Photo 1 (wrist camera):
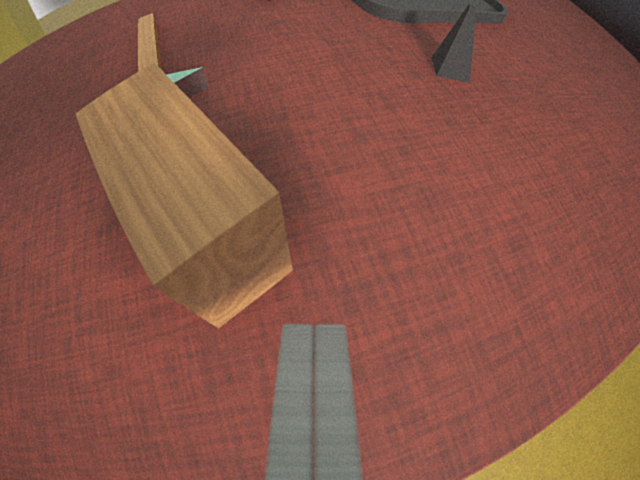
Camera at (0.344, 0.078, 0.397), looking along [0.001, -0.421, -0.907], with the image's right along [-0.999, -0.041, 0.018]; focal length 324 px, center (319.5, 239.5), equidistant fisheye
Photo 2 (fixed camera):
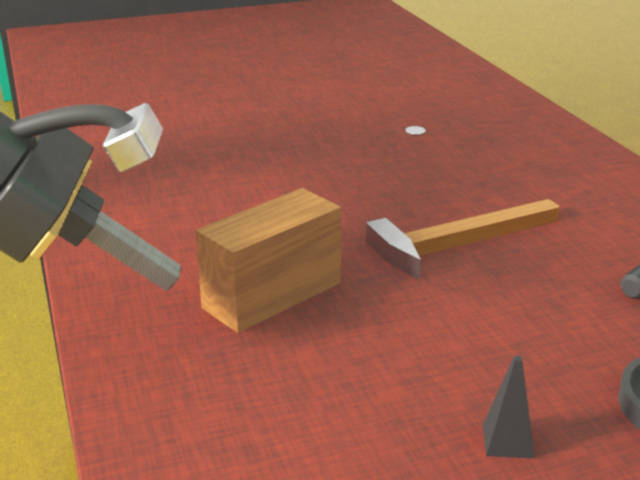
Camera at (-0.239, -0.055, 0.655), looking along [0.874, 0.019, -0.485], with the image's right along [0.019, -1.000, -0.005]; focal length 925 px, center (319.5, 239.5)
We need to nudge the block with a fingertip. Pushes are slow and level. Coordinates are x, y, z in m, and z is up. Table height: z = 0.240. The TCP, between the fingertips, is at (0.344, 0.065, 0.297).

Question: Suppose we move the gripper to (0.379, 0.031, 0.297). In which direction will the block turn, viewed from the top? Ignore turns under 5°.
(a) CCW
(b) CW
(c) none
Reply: c

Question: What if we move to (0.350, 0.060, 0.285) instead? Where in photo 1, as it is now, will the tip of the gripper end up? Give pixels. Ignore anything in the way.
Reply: (299, 329)

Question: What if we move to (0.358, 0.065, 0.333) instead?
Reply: (248, 313)

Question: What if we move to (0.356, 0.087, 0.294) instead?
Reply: (272, 404)

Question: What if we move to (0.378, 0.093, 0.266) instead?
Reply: (227, 410)
